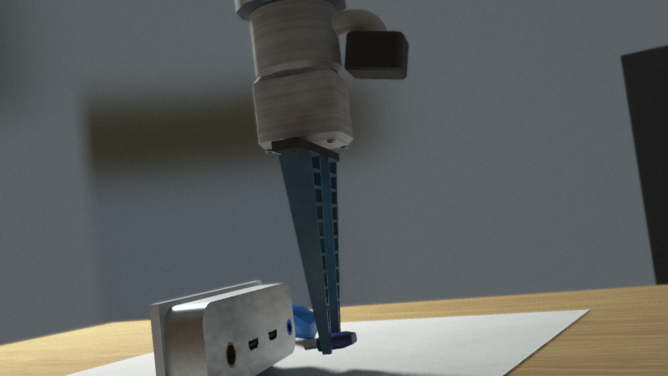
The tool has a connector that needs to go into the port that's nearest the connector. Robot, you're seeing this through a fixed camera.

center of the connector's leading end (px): (306, 345)
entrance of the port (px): (272, 335)
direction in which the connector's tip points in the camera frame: [-0.95, 0.19, 0.23]
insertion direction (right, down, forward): [-0.96, 0.13, 0.24]
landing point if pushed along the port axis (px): (277, 347)
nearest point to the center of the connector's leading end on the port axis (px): (302, 332)
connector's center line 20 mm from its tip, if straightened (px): (338, 342)
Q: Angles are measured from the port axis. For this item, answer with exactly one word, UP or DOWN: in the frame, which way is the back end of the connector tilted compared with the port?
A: UP
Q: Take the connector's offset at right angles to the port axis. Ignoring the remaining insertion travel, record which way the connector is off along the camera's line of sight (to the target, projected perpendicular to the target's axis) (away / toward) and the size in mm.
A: Away, 7 mm
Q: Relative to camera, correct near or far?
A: Near
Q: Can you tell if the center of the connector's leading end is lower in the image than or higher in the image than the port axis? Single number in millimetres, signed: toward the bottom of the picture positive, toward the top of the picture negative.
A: 8
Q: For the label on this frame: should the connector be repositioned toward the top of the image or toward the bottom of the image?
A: Top
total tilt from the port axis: 3 degrees
